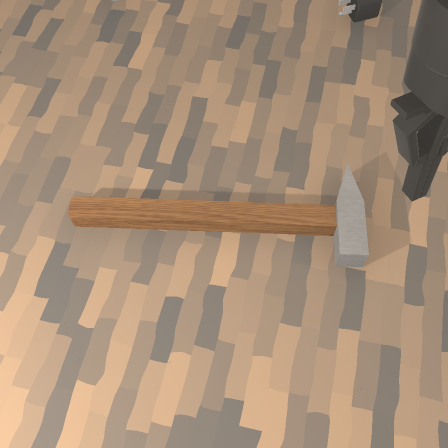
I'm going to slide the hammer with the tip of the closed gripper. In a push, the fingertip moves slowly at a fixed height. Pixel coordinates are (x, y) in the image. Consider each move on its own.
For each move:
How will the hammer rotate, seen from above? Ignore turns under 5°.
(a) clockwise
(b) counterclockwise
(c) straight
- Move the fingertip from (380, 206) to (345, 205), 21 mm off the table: b
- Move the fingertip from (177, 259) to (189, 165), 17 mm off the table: a
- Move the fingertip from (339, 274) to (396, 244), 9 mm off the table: b
